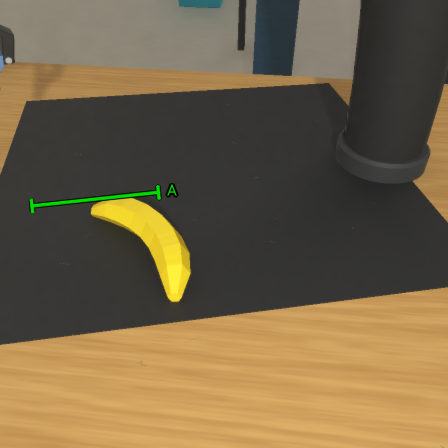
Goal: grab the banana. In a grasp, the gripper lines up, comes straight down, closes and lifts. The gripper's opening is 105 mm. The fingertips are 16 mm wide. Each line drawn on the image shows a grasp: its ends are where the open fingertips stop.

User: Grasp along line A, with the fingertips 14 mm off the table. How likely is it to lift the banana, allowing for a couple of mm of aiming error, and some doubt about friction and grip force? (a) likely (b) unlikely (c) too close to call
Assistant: b
